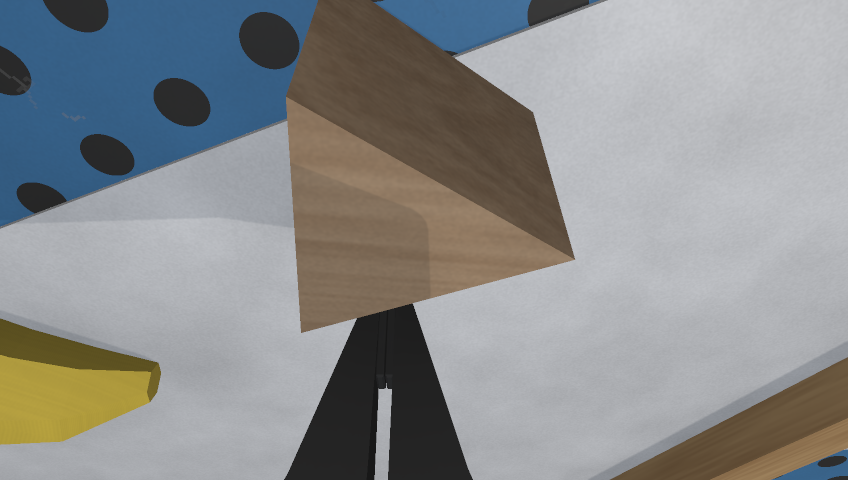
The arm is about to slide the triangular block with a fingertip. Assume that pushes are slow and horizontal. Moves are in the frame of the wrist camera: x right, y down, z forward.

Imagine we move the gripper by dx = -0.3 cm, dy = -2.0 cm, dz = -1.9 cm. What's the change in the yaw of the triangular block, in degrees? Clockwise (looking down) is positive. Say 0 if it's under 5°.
20

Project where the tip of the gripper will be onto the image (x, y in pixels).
(365, 211)

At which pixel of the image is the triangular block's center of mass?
(395, 160)

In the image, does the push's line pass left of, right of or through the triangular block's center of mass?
Left of it

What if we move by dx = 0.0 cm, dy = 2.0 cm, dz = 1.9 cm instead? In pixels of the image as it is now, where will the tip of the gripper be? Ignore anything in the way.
(393, 376)
